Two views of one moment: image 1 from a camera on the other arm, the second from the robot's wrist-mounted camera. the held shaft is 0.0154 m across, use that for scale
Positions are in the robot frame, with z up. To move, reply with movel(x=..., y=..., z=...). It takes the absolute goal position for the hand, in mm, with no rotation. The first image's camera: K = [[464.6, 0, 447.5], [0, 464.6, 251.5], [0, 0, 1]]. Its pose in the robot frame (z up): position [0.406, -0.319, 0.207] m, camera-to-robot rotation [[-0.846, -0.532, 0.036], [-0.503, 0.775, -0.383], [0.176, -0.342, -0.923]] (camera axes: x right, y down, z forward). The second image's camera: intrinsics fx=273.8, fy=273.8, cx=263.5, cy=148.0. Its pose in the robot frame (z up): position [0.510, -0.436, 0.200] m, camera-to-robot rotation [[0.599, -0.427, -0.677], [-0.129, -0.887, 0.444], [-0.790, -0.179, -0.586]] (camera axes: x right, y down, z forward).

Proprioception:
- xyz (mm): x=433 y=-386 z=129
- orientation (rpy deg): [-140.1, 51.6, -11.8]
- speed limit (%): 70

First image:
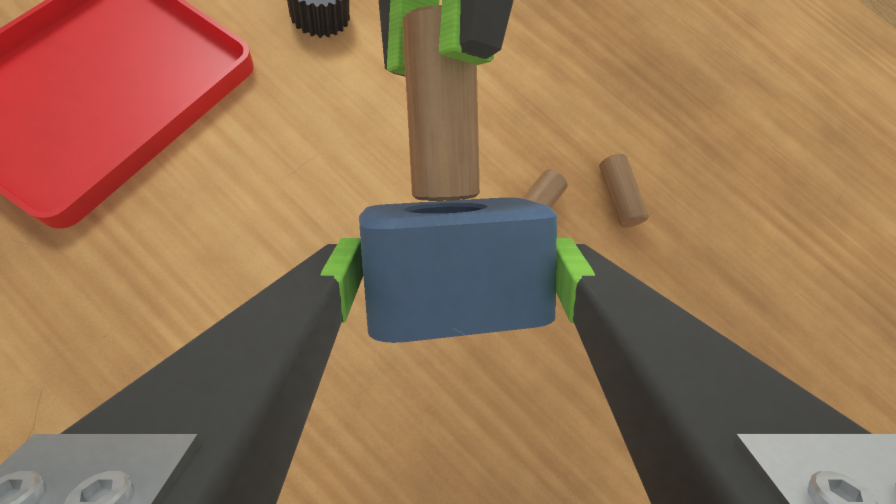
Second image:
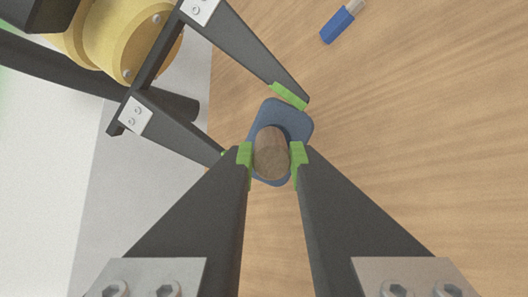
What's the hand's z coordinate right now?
129
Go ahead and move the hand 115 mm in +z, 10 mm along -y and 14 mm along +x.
movel(x=447, y=-396, z=244)
